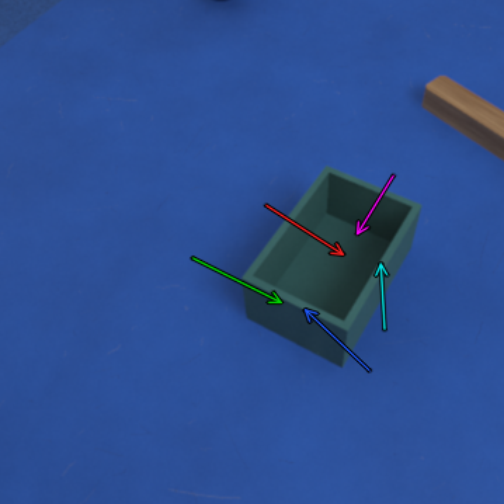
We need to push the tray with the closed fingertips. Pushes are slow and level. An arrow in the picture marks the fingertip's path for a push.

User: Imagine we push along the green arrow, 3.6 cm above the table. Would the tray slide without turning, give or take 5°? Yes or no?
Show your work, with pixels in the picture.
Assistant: The push goes from (192, 258) to (280, 302).
In the picture, it goes mostly right.
The center of mass is at (333, 266). Projected to the push's height, it's at (335, 245).
The push's line passes below the center of mass.
Pushing right, below the center of mass, turns it counterclockwise.
Answer: No
